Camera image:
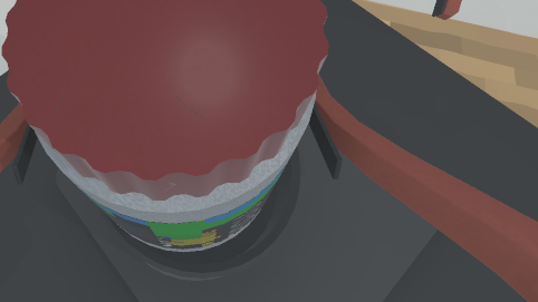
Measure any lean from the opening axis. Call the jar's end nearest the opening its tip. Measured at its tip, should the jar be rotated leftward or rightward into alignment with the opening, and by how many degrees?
Leftward, 3°
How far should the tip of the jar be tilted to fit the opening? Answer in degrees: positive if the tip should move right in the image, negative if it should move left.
-3°
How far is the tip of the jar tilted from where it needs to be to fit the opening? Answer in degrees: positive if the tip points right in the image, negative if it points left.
+3°
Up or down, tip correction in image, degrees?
Up 2°
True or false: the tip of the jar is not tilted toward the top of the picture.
True
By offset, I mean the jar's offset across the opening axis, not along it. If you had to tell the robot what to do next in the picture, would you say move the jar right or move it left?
I'd say move it right.
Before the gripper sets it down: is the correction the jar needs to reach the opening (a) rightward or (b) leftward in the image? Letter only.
a
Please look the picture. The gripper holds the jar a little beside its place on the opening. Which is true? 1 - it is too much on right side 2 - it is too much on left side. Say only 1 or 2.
2
